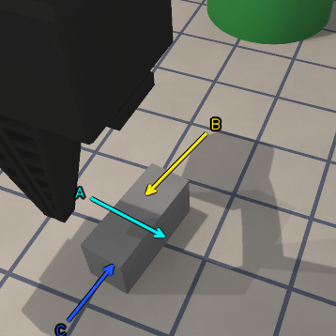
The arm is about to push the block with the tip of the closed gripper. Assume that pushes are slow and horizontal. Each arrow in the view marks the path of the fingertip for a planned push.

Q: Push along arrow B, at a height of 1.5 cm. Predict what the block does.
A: It slides, and turns counterclockwise by about 10° (seen from above).
